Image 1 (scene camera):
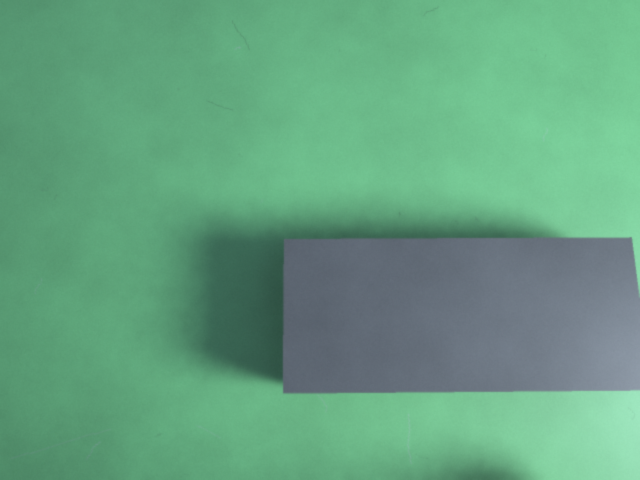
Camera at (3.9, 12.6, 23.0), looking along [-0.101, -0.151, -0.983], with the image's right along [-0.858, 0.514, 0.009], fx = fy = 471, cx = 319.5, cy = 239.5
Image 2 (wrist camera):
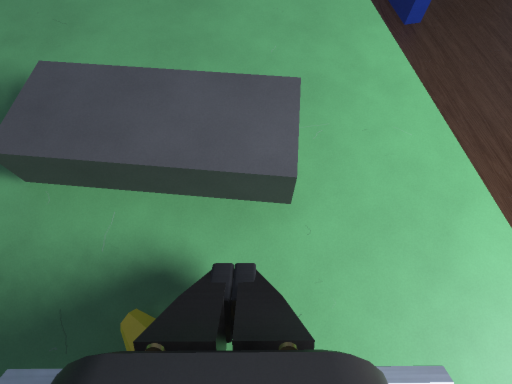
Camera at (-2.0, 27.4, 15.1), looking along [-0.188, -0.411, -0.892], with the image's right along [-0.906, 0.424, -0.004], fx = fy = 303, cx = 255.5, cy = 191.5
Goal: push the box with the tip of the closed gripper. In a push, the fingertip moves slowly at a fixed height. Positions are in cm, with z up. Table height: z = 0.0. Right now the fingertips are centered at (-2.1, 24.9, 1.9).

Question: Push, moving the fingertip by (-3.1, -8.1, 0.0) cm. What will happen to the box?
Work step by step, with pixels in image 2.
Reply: The push goes from (235, 283) to (228, 122).
In image 2, it goes mostly up.
The center of mass is at (161, 130). Projected to the push's height, it's at (159, 125).
The push's line passes right of the center of mass.
Pushing up, right of the center of mass, turns it counterclockwise.
Answer: It slides, and turns counterclockwise by about 25° (seen from above).
